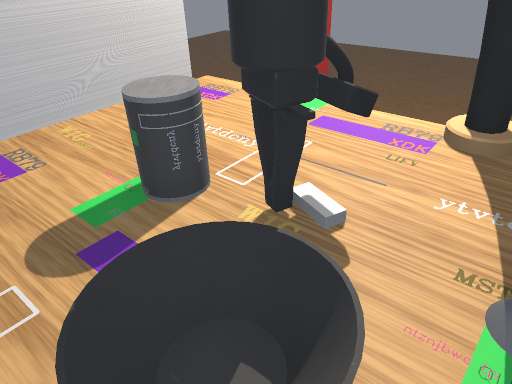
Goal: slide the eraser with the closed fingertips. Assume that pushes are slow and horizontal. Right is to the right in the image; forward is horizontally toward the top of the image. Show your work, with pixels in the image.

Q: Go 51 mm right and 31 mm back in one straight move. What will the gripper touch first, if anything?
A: Path of the gripper's tip: (278, 204) to (337, 222)
Height above the table: 6 mm to 6 mm
After 22 mm, a finger hits the eraser at (308, 202).
Answer: The eraser
